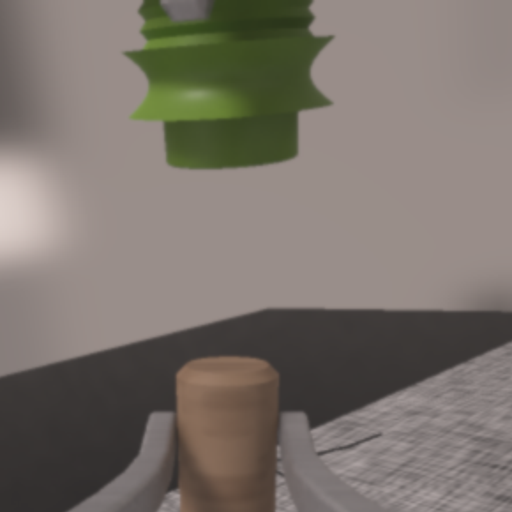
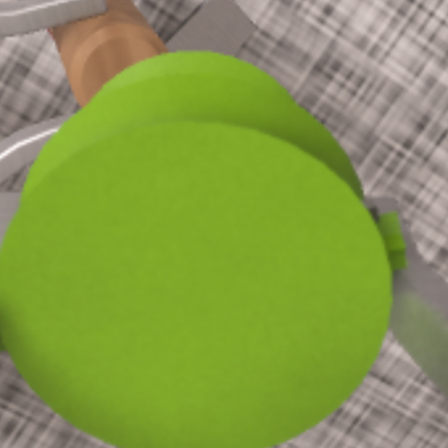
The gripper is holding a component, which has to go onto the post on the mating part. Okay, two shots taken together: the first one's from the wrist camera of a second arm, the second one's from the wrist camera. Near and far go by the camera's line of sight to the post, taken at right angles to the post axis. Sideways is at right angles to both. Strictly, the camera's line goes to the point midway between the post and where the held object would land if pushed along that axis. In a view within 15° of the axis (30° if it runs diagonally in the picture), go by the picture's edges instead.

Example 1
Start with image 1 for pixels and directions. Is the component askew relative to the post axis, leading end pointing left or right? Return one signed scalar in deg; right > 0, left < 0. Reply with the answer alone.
+2
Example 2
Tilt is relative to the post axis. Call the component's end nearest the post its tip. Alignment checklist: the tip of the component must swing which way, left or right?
left
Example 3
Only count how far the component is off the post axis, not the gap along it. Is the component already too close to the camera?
No
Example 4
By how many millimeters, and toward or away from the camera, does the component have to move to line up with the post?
4.7 mm toward the camera.
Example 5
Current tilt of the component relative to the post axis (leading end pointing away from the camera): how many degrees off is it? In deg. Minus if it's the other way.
+13
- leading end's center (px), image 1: [231, 158]
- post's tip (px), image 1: [227, 364]
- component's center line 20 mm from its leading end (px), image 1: [227, 36]
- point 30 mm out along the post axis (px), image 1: [226, 207]
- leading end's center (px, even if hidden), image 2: [192, 148]
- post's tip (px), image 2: [123, 78]
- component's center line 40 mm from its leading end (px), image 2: [190, 274]
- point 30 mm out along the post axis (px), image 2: [152, 131]
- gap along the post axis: 39.0 mm
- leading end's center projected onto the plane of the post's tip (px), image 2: [147, 75]
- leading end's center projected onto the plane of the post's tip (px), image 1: [232, 360]
